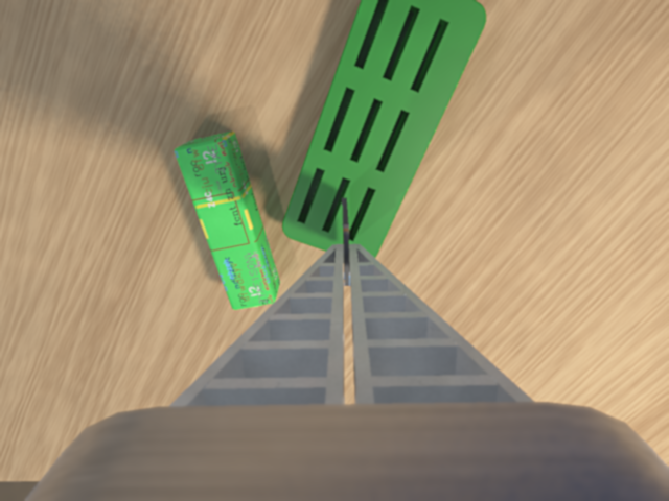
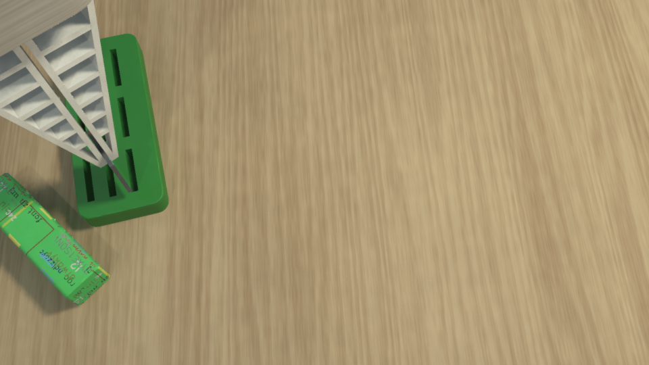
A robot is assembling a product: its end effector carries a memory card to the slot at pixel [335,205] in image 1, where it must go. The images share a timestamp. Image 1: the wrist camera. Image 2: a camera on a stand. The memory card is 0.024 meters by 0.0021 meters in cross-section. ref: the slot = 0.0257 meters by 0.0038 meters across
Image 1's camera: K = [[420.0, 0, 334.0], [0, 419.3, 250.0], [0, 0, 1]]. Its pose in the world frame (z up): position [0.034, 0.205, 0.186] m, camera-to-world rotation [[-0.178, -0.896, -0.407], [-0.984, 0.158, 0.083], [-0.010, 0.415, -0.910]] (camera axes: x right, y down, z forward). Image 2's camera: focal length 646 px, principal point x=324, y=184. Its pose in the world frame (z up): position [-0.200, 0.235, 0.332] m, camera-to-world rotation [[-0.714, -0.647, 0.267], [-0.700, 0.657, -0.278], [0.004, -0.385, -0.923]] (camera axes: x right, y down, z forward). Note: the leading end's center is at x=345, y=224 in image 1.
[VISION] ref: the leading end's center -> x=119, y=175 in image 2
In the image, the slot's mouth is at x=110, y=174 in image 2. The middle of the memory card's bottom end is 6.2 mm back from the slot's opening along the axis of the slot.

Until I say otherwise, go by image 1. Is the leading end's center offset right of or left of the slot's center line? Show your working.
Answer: Leading end at x=345, y=224, slot at x=335, y=205
Gap along the axis ≈ 6.2 mm
Pushed straight in, it lands at x=344, y=219
Its miss has a component of 8.9 px right
Scale that way ≈ 2.31 px/mm
Offset = 8.9 / 2.31 = 3.9 mm
Final answer: right

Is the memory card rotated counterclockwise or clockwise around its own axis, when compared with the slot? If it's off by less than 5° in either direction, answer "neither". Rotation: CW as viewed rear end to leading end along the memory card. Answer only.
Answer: counterclockwise

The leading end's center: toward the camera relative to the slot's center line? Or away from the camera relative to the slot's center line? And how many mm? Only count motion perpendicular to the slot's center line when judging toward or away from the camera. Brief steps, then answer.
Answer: Image 1: leading end at x=345, y=224, slot at x=335, y=205
Image 2: leading end at x=119, y=175, slot at x=110, y=174
Let g be the gap along the axis, d the offset away from image 1's camera, and s the offset to the right in image 1
s ≈ 3.9 mm
In image 1 it looks 8.0 mm out along the axis: 0.32 g + 0.95 d - 0.03 s = 8.0
In image 2 it looks -2.7 mm out along the axis: 0.49 g - 0.87 d - 0.05 s = -2.7
Solving: g = 6.3 mm, d = 6.4 mm
Final answer: away, 6.4 mm

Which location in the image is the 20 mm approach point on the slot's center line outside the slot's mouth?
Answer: x=335, y=222

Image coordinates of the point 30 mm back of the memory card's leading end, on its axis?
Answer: x=346, y=253

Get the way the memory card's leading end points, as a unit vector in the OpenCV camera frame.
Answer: [0.01, -0.40, 0.92]

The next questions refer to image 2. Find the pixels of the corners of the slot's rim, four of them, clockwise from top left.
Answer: x=103, y=154, x=110, y=153, x=116, y=195, x=109, y=197

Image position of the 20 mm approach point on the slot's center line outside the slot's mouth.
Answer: x=98, y=159

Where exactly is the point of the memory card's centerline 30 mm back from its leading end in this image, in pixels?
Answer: x=100, y=149

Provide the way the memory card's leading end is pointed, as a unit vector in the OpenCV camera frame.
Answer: [0.00, 0.40, 0.92]

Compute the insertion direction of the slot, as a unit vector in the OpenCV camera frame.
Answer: [0.00, 0.39, 0.92]

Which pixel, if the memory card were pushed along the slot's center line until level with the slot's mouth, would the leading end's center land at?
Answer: x=122, y=179
